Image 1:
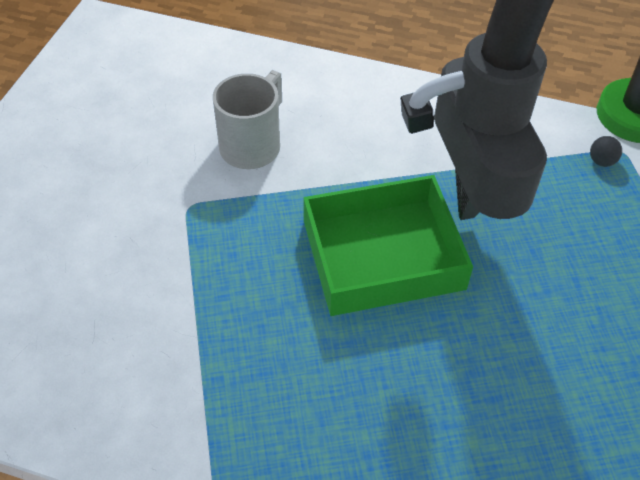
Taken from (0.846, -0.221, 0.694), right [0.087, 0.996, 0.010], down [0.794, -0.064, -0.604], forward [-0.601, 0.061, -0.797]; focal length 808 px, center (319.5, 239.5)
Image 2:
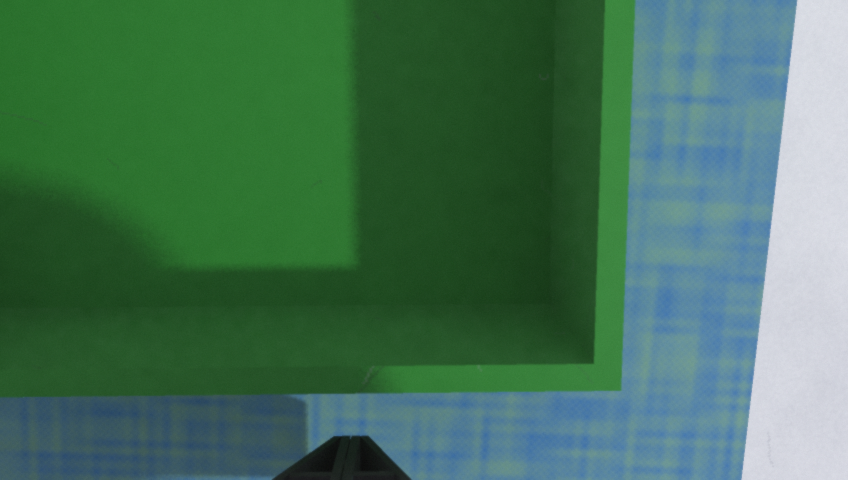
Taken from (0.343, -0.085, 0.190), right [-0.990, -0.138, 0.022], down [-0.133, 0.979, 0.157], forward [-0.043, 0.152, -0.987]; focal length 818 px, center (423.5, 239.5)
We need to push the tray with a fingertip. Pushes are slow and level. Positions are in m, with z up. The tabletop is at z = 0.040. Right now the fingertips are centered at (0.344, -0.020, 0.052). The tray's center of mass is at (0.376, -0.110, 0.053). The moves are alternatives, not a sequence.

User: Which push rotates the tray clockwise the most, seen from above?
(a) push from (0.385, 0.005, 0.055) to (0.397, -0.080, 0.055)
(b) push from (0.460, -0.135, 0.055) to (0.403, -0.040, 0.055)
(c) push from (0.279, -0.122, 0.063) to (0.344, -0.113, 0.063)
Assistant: (a)

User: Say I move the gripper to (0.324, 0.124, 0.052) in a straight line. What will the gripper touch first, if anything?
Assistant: Nothing

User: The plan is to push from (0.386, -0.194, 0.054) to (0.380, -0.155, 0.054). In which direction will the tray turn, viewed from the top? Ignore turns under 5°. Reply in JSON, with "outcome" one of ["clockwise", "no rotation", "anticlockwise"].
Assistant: {"outcome": "no rotation"}

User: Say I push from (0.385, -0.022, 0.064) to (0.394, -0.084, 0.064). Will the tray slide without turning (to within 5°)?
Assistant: No.

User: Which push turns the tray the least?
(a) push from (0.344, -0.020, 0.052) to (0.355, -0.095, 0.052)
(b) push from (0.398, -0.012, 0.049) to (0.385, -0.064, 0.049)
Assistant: (b)

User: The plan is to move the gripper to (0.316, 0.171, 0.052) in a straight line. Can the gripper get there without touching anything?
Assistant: Yes
